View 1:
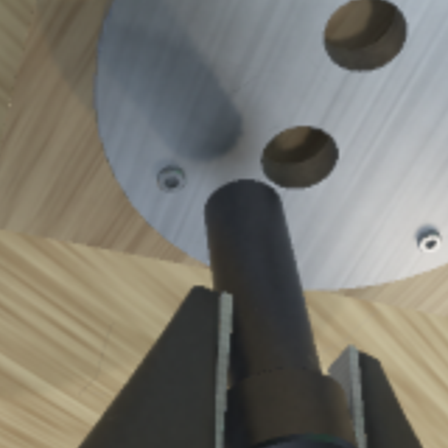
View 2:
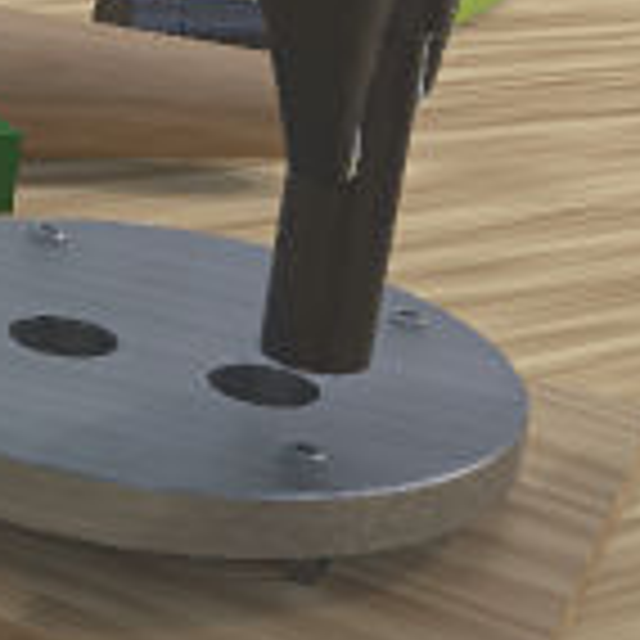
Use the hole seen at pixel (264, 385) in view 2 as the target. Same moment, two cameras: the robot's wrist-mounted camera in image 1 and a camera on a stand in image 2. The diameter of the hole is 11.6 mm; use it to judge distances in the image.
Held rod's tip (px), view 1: (243, 210)
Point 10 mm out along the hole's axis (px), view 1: (312, 201)
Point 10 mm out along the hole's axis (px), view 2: (279, 292)
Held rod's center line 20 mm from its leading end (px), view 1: (262, 315)

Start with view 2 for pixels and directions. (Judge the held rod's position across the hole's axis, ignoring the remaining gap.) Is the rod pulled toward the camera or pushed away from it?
pulled

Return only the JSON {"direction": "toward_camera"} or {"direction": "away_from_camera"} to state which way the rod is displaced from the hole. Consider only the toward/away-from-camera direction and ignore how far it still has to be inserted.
{"direction": "toward_camera"}

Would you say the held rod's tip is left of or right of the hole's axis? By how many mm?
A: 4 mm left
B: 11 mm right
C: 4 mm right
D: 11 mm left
C
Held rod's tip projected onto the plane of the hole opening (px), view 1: (237, 178)
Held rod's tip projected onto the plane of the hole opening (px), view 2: (303, 423)
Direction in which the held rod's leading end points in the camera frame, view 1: [-0.15, -0.73, 0.67]
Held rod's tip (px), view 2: (314, 353)
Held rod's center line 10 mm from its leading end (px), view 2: (330, 257)
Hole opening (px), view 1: (300, 158)

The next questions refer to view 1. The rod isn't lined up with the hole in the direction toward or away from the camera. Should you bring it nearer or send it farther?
Nearer

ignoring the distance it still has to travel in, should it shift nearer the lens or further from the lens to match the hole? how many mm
nearer the lens, 1 mm
